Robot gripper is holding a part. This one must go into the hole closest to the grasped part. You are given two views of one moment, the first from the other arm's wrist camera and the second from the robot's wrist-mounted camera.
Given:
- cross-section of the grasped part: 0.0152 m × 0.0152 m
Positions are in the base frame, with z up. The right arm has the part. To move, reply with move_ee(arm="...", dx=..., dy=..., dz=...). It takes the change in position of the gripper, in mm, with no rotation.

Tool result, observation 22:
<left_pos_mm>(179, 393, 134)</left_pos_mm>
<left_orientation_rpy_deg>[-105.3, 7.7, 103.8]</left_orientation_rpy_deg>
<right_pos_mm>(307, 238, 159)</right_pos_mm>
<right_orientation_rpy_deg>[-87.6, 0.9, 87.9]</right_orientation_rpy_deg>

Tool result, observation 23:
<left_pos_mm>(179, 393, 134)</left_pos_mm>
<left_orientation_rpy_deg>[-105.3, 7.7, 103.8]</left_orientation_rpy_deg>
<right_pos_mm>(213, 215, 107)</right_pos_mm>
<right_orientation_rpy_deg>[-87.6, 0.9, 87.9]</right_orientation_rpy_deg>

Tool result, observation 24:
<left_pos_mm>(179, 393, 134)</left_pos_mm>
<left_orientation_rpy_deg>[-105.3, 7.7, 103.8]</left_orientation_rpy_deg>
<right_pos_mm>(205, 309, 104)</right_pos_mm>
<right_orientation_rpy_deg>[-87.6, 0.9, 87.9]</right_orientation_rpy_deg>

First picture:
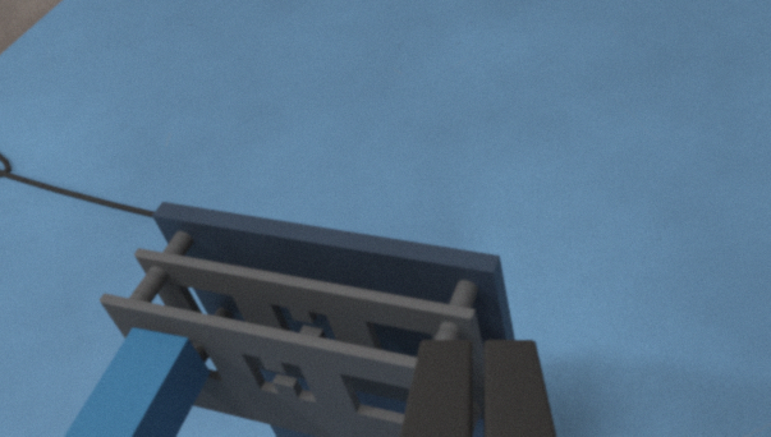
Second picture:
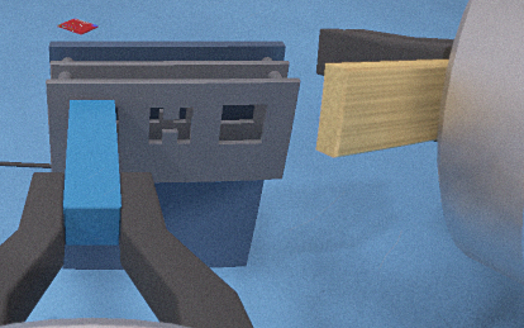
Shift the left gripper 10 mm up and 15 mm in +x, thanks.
move_ee(arm="left", dx=15, dy=0, dz=10)
